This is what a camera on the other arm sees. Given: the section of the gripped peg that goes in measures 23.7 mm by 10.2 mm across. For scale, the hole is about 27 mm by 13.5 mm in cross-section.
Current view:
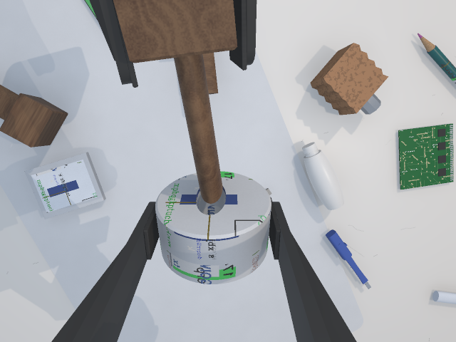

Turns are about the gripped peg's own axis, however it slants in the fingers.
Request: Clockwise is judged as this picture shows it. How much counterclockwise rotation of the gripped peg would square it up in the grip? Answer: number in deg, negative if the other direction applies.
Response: 15
